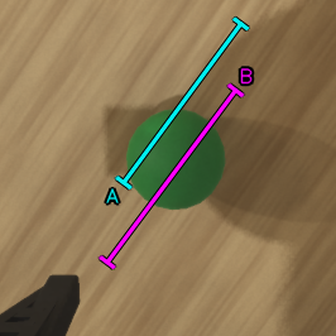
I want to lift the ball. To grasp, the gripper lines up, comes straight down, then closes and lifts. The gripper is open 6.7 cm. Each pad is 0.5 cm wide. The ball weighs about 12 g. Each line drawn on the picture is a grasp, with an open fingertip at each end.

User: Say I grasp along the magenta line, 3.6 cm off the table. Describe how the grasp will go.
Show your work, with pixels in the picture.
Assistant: Open fingertips: [107, 262] and [235, 90]
Way in: clear.
Between the pads: nothing. They close 0.2 cm short of it.
Answer: The fingers miss it, and close on air.
